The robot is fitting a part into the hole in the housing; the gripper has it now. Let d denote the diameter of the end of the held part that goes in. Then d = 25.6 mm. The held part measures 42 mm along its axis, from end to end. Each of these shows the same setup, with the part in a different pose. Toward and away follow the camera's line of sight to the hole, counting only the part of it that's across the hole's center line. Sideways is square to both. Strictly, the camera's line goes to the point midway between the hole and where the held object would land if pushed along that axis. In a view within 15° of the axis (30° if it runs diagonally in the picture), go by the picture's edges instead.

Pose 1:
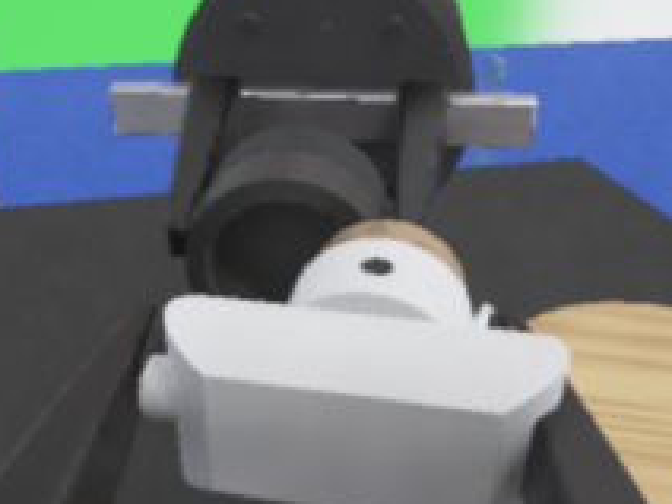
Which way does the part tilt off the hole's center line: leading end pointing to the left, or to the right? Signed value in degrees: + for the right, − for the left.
+7
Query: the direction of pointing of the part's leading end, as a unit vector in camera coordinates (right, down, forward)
[0.20, -0.54, 0.82]

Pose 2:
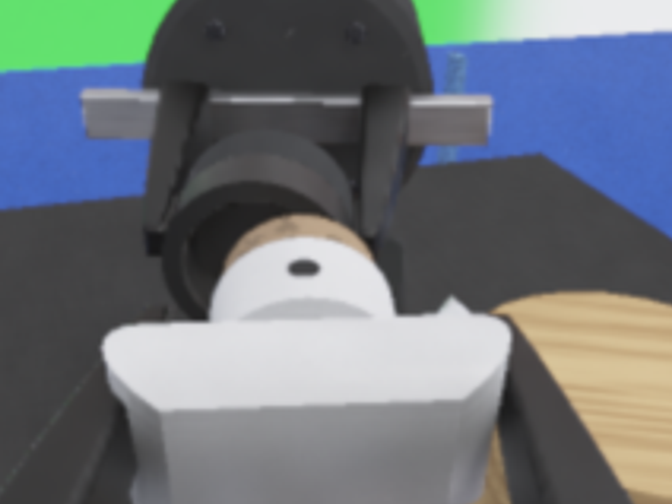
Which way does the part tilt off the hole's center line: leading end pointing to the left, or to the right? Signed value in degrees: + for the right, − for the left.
-6
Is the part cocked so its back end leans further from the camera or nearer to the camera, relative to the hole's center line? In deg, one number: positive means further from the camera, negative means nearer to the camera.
+2
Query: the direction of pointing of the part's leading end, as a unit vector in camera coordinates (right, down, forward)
[-0.06, -0.59, 0.81]

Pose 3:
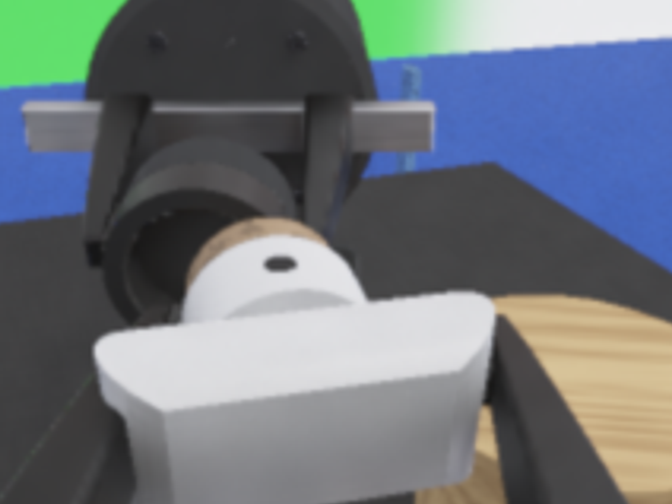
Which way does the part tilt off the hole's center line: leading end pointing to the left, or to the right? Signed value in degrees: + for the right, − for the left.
-12
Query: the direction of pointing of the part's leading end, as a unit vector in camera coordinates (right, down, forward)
[-0.22, -0.54, 0.81]

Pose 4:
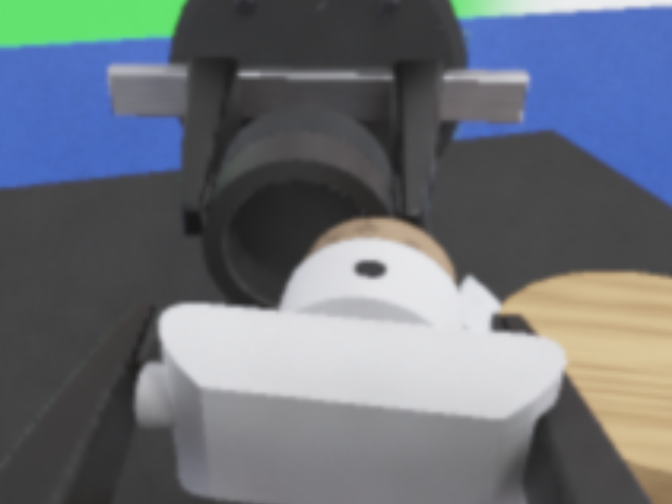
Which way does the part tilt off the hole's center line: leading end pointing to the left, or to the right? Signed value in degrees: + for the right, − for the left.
+7
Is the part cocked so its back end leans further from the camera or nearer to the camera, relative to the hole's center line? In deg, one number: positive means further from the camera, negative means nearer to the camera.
0
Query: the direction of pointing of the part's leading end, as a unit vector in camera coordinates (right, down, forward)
[0.16, -0.57, 0.80]

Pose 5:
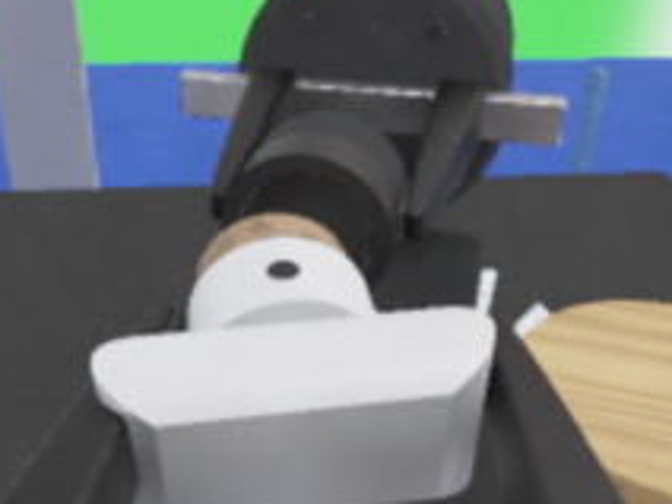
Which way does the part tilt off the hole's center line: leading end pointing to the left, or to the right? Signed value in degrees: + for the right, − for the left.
-21
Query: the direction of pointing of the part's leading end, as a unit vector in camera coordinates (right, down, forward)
[-0.16, -0.61, 0.78]

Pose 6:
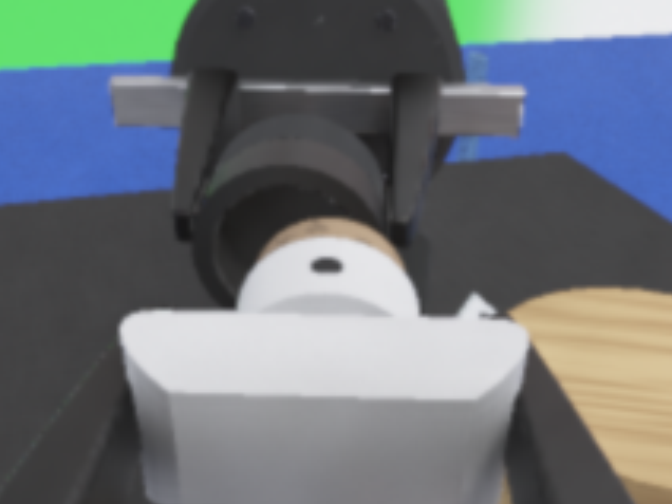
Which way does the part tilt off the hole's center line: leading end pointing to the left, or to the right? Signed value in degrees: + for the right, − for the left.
-1
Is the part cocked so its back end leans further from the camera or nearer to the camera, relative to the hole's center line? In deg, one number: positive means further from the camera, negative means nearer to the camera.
0
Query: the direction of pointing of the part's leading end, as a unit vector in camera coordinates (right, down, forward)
[0.04, -0.55, 0.83]

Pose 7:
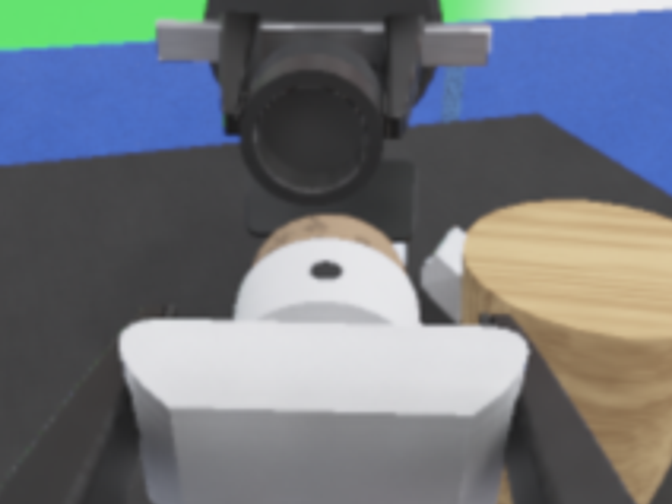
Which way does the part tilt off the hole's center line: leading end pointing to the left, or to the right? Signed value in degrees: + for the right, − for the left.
0
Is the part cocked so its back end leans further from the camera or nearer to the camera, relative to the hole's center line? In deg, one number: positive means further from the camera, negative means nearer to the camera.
+3
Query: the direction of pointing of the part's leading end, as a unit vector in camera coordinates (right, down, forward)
[0.03, -0.61, 0.79]

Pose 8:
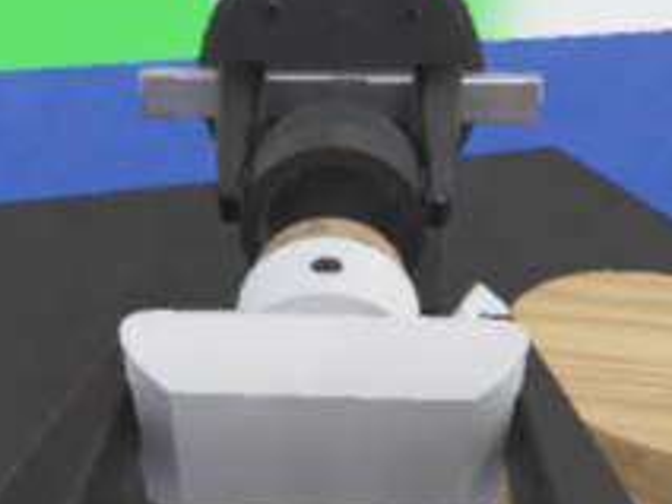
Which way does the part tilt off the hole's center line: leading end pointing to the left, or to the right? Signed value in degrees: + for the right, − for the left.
0
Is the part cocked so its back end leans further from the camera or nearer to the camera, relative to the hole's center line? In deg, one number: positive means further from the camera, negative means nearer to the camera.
0
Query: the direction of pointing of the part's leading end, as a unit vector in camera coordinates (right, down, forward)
[0.04, -0.55, 0.83]
